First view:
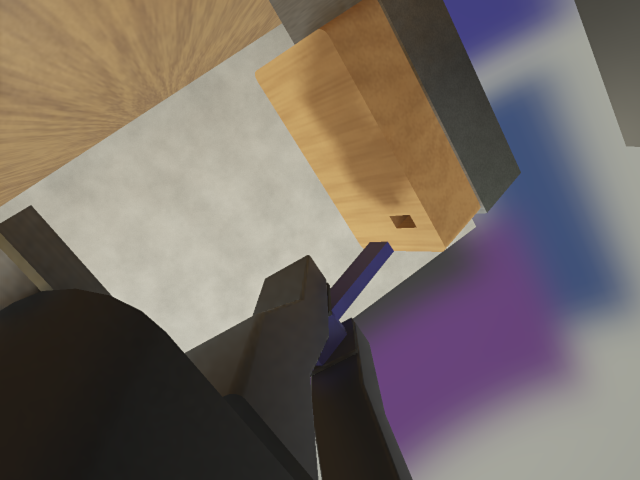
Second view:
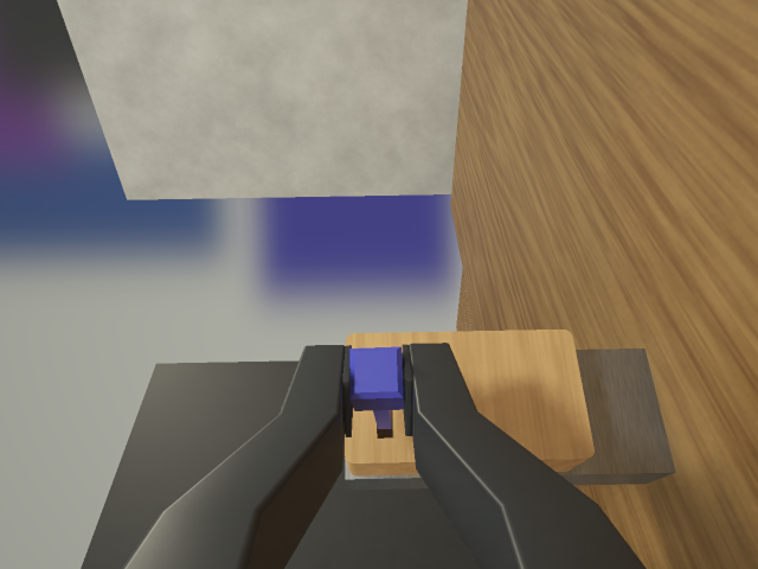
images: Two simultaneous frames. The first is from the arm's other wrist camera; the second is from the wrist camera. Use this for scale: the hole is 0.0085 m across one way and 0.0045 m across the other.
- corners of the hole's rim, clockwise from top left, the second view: (376, 407), (392, 407), (393, 438), (377, 438)
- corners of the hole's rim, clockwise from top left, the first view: (389, 216), (409, 214), (417, 227), (396, 228)
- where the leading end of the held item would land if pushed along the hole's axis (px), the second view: (384, 425)
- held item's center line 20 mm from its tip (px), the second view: (380, 394)
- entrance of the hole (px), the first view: (402, 221)
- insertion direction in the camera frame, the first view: [0.65, -0.62, 0.44]

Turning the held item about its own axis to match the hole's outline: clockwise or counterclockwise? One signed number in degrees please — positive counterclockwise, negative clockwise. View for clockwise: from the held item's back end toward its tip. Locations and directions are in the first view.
0

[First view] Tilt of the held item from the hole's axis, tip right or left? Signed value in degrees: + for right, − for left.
-4

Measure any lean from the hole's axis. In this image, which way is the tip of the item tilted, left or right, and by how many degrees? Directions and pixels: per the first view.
Left, 4 degrees
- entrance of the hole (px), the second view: (385, 422)
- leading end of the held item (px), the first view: (381, 246)
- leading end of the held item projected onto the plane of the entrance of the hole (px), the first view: (404, 222)

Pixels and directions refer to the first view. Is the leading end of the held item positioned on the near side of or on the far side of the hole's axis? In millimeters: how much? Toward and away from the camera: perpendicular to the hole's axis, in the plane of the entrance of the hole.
0.5 mm to the near side

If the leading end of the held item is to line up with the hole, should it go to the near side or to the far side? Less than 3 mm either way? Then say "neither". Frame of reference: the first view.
neither
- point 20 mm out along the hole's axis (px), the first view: (359, 266)
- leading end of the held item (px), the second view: (384, 414)
